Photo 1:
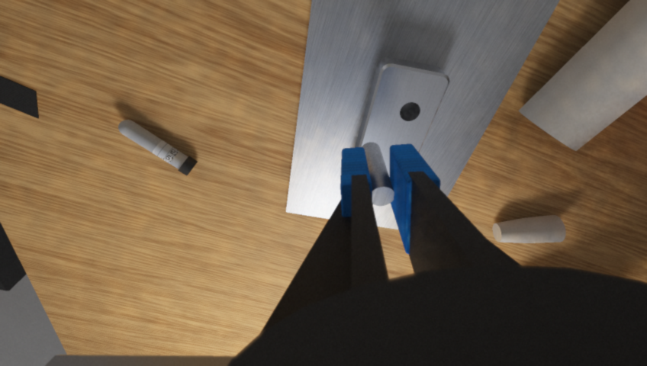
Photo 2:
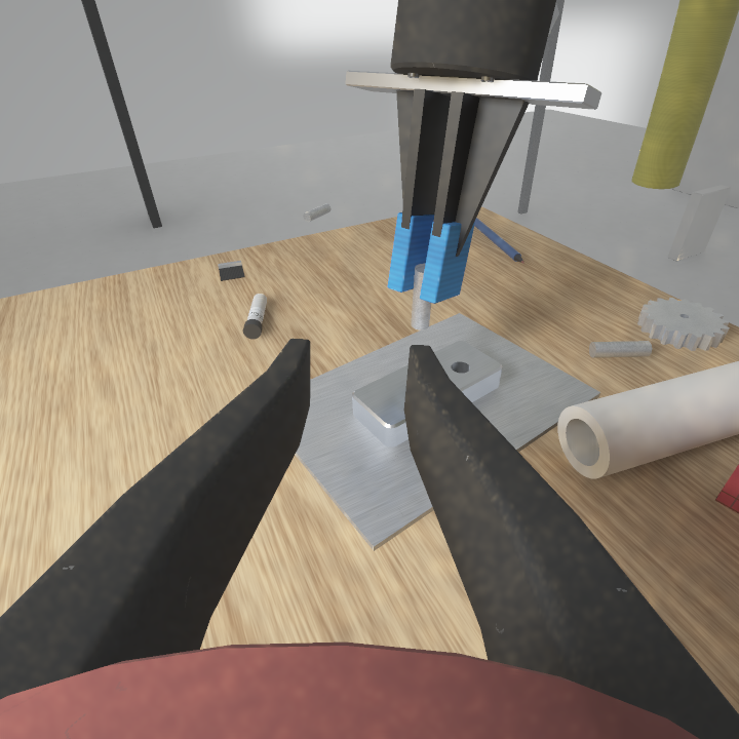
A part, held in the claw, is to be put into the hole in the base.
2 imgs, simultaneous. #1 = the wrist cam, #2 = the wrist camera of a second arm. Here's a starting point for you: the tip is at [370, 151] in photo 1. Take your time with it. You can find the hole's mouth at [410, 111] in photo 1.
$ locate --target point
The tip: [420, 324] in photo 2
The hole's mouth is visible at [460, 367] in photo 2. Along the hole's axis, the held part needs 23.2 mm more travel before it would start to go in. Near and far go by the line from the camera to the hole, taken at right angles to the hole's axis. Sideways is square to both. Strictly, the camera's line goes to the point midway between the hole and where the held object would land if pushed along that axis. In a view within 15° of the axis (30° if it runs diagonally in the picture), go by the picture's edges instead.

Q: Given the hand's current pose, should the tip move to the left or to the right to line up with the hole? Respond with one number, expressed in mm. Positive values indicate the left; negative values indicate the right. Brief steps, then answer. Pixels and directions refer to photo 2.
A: Tip at [420, 324], hole at [460, 367]
Gap along the axis ≈ 23.2 mm
Pushed straight in, it lands at [418, 360]
Its miss has a component of 42.6 px to the left
Scale that way ≈ 1.83 px/mm
Offset = 42.6 / 1.83 = 23.3 mm
Final answer: -23.3
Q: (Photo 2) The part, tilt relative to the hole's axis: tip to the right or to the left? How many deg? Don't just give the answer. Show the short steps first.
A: Tip at [420, 324]
10 mm back along its center line: [421, 308]
If it were straight, that would be at [420, 308]
The difference has a component of 0.7 px to the right
At about 1.95 px/mm, that's 0.7 / 1.95 = 0.4 mm
Its tail end leans asin(0.4 / 10) = 2° that way, so its tip points to the left
Final answer: left, 2 degrees
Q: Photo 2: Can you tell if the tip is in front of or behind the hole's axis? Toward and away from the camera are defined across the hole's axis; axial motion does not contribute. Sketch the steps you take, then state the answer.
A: Photo 2: tip at [420, 324], hole at [460, 367]
Photo 1: tip at [370, 151], hole at [410, 111]
Let g be the gap along the axis, d the offset away from photo 2's camera, and s the offset to the right in photo 2
s ≈ -23.3 mm
In photo 2 it looks 20.2 mm out along the axis: 0.8 g + 0.6 d + 0.03 s = 20.2
In photo 1 it looks 7.7 mm out along the axis: 0.45 g - 0.89 d - 0.04 s = 7.7
Solving: g = 23.1 mm, d = 4.1 mm
Final answer: behind
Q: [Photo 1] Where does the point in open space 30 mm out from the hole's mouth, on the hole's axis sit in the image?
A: [423, 140]
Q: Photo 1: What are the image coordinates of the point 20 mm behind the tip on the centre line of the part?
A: [376, 176]
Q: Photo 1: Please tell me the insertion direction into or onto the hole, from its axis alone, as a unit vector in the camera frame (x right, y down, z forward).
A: [0.05, -0.60, 0.80]
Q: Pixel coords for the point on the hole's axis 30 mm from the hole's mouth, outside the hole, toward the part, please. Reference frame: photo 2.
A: [465, 320]
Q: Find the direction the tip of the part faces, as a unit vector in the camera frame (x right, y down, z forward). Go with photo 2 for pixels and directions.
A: [0.00, 0.76, 0.65]
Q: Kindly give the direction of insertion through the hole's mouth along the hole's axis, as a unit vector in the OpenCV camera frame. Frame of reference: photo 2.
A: [0.03, 0.79, 0.61]
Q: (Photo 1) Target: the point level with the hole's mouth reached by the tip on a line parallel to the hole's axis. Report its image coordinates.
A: [366, 128]
